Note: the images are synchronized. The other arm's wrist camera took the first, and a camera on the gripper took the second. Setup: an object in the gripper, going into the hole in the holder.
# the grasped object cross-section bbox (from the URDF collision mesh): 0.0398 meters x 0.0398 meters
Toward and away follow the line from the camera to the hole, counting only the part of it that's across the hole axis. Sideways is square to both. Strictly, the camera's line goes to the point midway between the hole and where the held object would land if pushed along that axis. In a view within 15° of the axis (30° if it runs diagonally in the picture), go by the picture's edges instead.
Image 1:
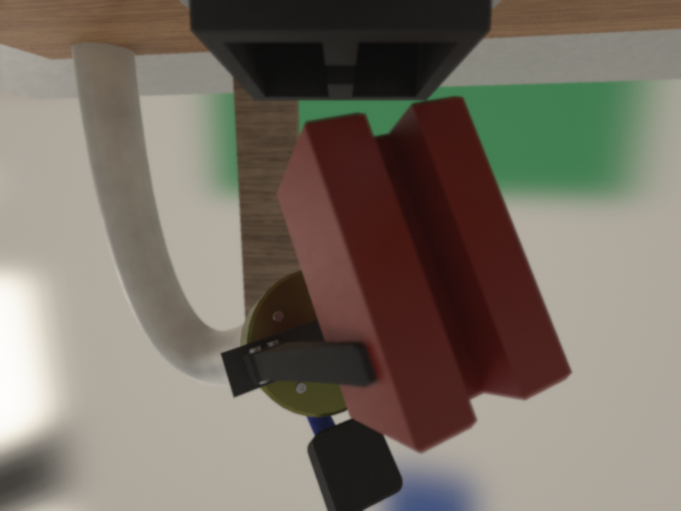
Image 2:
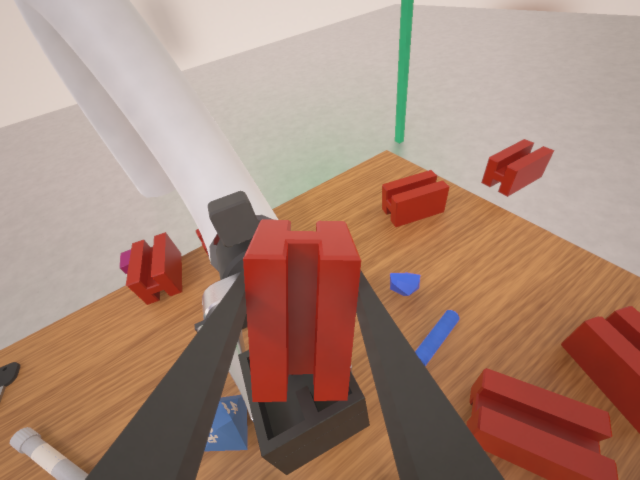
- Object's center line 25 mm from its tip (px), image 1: (389, 235)
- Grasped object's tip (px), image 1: (358, 146)
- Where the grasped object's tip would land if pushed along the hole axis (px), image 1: (358, 82)
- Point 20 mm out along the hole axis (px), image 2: (286, 357)
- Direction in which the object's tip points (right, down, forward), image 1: [-0.32, -0.94, 0.11]
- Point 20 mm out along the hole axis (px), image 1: (340, 159)
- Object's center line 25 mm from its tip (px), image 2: (301, 324)
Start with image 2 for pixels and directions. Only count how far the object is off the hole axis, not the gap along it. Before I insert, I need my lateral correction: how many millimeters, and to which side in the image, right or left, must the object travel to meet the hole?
4.0 mm, left
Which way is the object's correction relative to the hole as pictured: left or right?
Left
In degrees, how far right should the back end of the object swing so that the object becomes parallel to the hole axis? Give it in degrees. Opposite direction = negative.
-20
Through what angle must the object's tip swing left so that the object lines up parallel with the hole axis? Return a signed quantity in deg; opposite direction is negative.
-20
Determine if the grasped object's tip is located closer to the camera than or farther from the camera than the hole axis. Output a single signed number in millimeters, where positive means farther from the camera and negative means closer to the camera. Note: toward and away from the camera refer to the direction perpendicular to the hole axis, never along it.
-6.1
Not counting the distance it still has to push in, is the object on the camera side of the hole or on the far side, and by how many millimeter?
On the camera side, 6.1 mm.
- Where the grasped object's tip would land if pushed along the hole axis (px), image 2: (307, 379)
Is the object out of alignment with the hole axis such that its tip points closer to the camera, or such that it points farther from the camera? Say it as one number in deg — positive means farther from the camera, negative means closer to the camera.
-13
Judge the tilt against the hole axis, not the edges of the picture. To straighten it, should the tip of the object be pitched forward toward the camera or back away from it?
The tip should be pitched back away from the camera.
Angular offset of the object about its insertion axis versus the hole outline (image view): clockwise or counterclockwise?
clockwise
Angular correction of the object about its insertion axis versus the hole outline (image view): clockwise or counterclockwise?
counterclockwise
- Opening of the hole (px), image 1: (340, 75)
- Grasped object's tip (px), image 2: (301, 366)
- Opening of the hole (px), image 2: (295, 374)
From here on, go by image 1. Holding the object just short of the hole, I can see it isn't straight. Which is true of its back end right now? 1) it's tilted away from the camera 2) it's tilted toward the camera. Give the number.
2
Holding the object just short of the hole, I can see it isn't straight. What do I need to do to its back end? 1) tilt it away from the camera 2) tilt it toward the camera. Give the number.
1
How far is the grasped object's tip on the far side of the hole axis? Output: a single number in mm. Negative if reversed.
5.8
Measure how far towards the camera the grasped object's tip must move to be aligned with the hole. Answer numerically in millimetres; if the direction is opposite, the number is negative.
5.8
